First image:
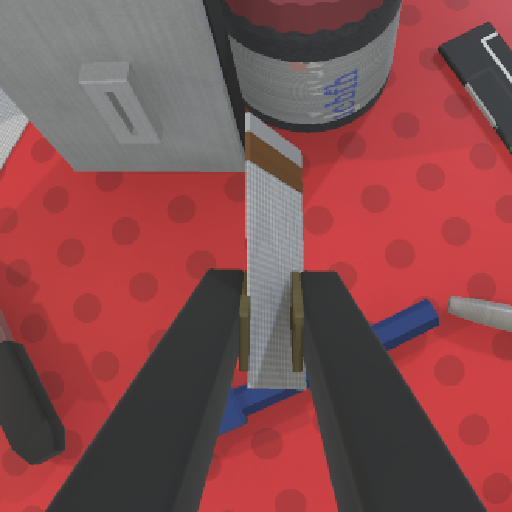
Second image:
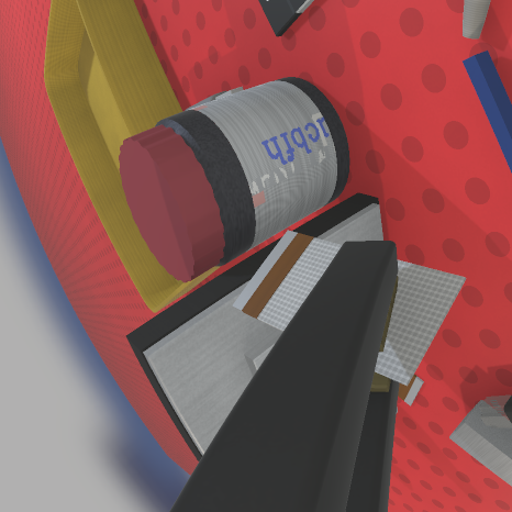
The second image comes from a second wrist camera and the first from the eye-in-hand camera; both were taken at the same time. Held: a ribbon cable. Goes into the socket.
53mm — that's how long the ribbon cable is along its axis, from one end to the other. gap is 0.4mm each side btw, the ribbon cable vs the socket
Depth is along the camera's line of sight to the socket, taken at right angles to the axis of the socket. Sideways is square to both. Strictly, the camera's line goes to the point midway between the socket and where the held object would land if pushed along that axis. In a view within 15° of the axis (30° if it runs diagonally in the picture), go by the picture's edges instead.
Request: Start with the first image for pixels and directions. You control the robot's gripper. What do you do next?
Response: Swing the ribbon cable's rear end 3 degrees to the left, pivoting on its tip. Turn it 23 degrees clockwise, as seen from its rear end. Move the ribbon cable 34 mm to the left and 18 mm away from the viewer. Then push it straight in.
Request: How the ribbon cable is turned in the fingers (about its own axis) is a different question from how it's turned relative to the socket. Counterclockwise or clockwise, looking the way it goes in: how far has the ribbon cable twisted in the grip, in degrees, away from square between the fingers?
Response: counterclockwise, 27 degrees
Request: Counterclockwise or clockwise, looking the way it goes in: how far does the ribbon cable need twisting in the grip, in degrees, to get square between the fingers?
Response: clockwise, 27 degrees
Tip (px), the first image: (275, 133)
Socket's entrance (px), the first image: (122, 116)
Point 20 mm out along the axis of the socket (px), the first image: (113, 195)
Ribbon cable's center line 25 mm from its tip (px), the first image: (277, 249)
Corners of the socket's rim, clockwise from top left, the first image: (104, 92), (111, 91), (139, 137), (132, 137)
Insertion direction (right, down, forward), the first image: [0.04, -0.96, 0.29]
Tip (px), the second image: (261, 267)
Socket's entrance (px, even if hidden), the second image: (299, 342)
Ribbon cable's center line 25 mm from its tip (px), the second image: (330, 293)
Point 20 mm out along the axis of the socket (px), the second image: (344, 367)
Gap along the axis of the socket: 9 mm
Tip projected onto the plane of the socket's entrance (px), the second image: (240, 258)
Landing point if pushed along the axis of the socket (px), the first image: (276, 94)
